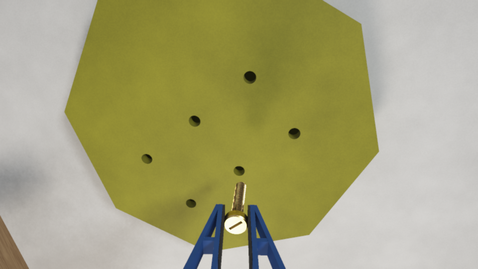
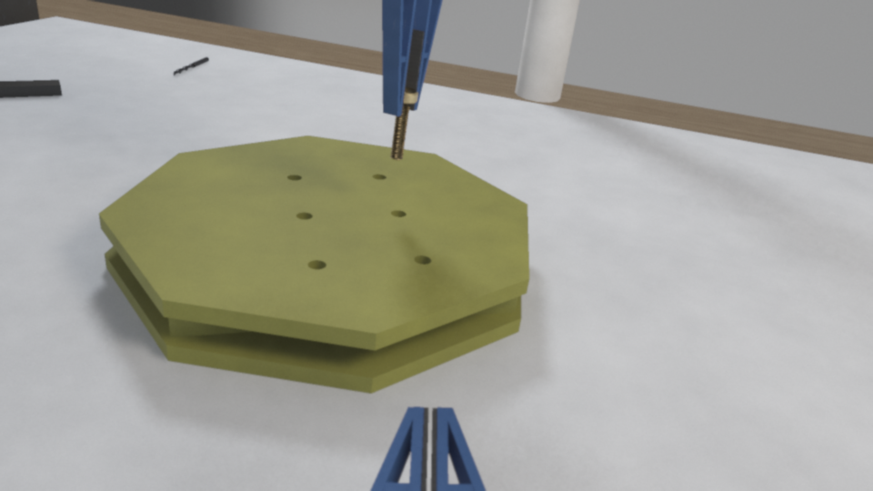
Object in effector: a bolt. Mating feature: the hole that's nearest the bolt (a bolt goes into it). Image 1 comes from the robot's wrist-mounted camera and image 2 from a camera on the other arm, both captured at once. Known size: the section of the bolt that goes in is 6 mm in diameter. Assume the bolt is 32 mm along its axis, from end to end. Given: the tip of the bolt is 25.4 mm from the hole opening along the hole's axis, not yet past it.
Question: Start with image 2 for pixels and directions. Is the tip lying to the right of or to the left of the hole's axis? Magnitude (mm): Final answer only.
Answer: 3.3 mm left
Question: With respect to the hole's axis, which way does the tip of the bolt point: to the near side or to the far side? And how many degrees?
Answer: 1.1 degrees to the far side
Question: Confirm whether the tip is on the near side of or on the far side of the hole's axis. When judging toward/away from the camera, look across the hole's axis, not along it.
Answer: Far side
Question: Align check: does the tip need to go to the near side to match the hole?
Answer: Yes
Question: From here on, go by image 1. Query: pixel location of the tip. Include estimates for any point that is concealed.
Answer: x=241, y=185
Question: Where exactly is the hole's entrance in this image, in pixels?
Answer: x=239, y=171
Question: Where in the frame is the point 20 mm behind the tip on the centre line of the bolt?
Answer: x=237, y=209
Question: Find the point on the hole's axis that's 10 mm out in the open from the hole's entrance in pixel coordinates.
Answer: x=237, y=179
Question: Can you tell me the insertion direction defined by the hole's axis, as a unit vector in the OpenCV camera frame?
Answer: [0.09, -0.38, 0.92]
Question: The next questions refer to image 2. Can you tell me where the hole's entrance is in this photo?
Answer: x=398, y=213
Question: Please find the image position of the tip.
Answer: x=396, y=158
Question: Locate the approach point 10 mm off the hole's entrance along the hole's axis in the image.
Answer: x=400, y=194
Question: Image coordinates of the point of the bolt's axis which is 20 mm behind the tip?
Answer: x=401, y=115
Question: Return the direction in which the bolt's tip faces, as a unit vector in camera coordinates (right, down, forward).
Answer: [-0.15, 0.86, 0.48]
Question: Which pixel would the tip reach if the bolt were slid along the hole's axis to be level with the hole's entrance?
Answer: x=391, y=208
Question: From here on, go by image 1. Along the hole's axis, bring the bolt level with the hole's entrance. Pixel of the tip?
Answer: x=244, y=164
